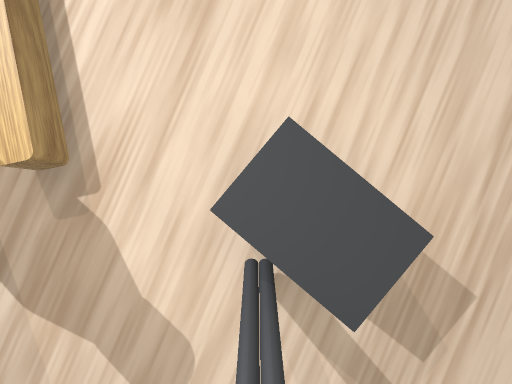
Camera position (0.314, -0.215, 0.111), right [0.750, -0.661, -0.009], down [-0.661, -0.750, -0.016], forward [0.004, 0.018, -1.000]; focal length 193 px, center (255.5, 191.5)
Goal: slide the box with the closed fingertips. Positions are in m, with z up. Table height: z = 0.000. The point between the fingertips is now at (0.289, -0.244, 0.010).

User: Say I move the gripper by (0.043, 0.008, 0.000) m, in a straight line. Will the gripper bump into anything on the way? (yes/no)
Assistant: yes

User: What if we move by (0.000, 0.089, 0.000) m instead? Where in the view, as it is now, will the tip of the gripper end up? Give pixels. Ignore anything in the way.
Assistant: (147, 140)

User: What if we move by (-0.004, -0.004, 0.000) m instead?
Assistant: (258, 279)
